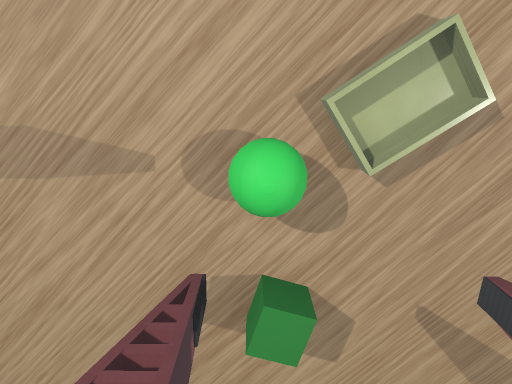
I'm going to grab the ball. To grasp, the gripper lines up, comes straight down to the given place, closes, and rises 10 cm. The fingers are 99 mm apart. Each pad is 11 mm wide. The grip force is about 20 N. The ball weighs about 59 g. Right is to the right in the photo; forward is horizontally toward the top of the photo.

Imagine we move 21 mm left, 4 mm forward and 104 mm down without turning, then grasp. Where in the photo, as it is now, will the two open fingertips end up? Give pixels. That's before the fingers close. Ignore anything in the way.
(193, 191) and (347, 194)

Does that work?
No

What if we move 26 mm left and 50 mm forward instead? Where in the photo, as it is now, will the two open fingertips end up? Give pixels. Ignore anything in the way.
(117, 150) and (429, 155)

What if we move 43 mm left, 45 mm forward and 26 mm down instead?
(100, 151) and (352, 155)

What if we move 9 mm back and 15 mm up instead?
(202, 339) and (502, 340)

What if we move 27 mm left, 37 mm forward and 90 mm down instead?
(176, 144) and (347, 147)

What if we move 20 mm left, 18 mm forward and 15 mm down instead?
(156, 225) and (412, 228)
